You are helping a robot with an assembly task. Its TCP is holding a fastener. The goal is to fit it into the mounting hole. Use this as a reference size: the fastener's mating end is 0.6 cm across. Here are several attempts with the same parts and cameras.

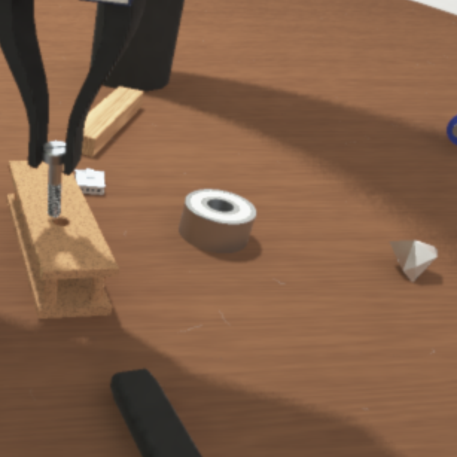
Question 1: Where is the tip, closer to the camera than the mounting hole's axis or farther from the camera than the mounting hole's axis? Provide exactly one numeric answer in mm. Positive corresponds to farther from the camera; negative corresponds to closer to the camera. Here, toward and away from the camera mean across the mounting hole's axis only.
+1.0
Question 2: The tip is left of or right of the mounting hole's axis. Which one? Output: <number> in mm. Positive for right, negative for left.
-3.6
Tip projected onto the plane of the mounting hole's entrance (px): [53, 219]
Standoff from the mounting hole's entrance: 2.8 mm

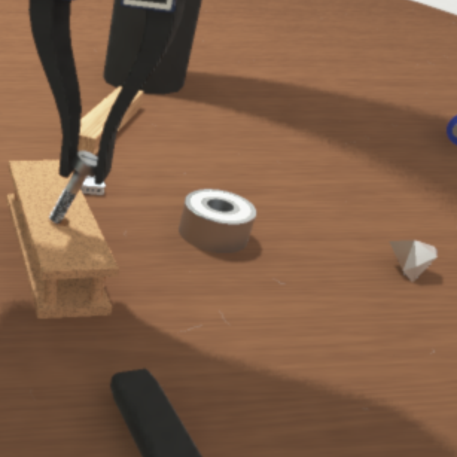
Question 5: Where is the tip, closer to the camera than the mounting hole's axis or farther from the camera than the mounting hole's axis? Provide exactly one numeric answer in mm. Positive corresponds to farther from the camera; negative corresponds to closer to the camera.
-1.5
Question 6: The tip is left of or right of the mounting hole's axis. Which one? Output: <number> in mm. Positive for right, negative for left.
-3.0
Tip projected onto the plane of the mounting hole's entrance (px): [54, 222]
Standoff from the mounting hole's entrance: 1.3 mm

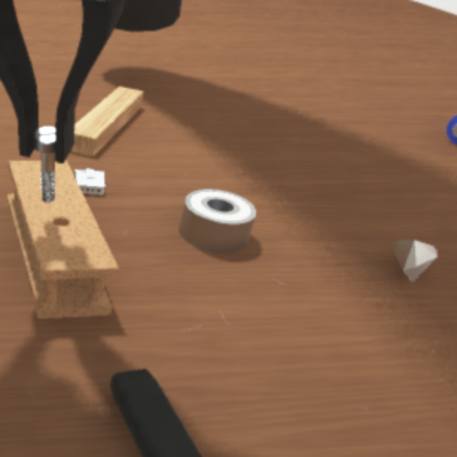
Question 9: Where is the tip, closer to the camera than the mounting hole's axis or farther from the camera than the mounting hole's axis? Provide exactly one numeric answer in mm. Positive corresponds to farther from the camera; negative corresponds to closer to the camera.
+0.5
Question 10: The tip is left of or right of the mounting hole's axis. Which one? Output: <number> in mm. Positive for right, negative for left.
-6.6
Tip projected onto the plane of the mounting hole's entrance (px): [46, 219]
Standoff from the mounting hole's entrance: 10.0 mm

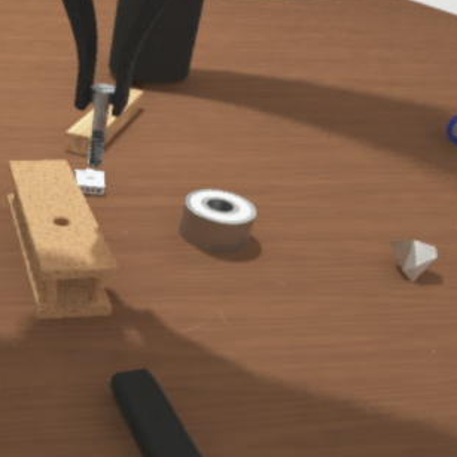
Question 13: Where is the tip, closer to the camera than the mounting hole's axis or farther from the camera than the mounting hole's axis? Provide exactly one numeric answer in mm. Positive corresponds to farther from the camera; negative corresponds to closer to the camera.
+6.6
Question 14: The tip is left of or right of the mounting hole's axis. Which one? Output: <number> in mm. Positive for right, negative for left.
+10.9
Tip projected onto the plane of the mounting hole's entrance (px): [87, 216]
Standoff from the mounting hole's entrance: 25.1 mm

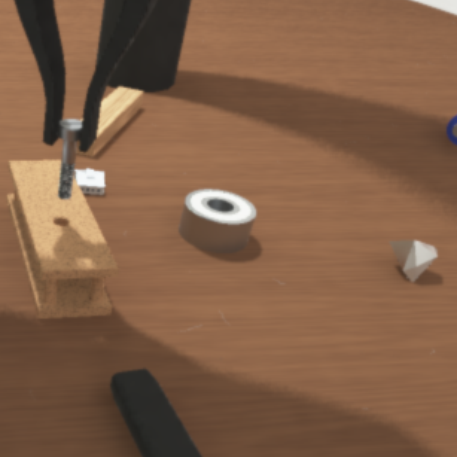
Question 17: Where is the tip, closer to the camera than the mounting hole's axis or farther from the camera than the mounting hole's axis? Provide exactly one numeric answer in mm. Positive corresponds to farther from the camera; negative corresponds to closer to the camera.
0.0
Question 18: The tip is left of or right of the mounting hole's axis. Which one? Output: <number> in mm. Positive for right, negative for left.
0.0
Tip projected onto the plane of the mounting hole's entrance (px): [61, 221]
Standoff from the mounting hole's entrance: 12.1 mm
